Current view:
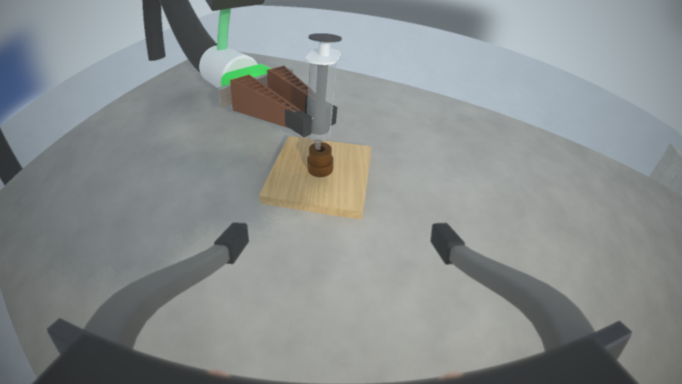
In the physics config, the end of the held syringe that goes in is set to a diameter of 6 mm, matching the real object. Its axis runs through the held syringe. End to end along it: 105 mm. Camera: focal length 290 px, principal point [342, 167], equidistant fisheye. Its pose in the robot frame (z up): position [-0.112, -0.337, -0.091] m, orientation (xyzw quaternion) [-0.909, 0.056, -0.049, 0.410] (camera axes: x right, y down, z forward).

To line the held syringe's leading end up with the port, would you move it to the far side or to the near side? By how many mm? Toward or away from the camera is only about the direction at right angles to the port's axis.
near side, 0.8 mm
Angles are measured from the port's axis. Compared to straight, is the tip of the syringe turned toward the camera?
Yes
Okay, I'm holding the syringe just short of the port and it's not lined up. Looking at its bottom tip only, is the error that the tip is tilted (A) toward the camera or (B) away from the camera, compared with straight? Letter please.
A
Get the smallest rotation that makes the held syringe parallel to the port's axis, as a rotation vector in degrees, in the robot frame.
[3, -3, 0]
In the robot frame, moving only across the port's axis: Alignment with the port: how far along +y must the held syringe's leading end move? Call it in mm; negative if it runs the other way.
-1.0
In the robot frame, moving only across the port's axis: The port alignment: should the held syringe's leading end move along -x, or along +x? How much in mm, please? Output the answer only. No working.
+x, 2.5 mm
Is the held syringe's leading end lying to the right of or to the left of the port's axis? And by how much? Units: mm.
left, 2.6 mm
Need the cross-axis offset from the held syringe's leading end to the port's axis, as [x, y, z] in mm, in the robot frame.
[2.5, -1.0, 0.0]
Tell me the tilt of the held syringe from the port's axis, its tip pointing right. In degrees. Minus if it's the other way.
-3
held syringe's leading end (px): [317, 148]
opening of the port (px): [320, 148]
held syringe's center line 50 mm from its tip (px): [320, 100]
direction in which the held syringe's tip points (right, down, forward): [-0.10, 0.78, 0.61]
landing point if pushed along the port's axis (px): [317, 148]
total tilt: 4 degrees
